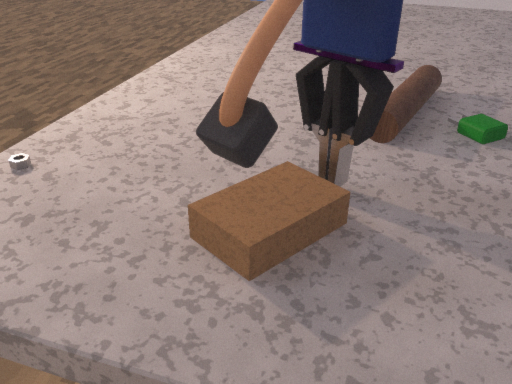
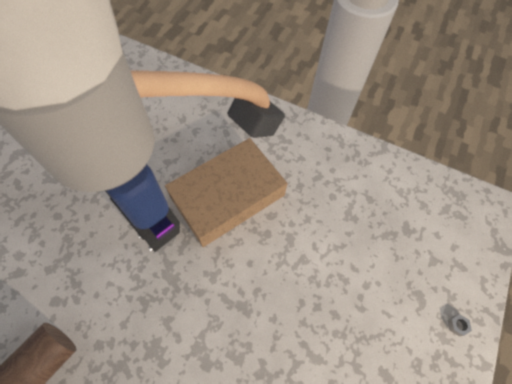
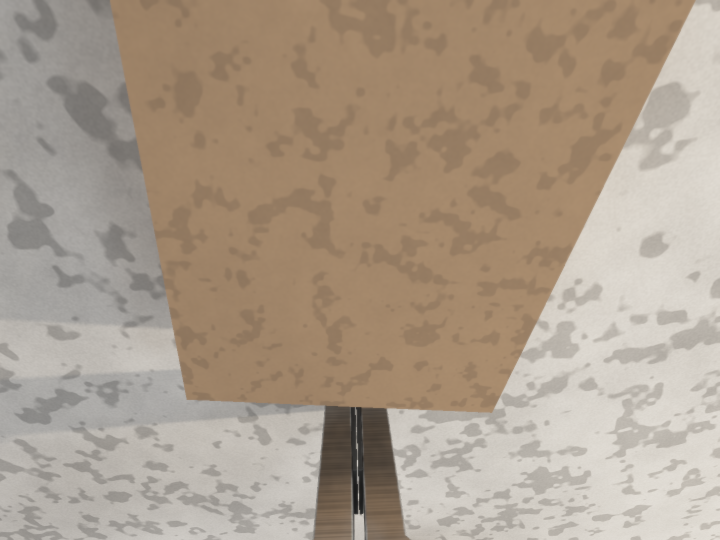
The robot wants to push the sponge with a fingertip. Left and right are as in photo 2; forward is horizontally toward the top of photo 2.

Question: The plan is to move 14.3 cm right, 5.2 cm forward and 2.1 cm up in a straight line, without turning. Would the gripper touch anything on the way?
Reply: Yes
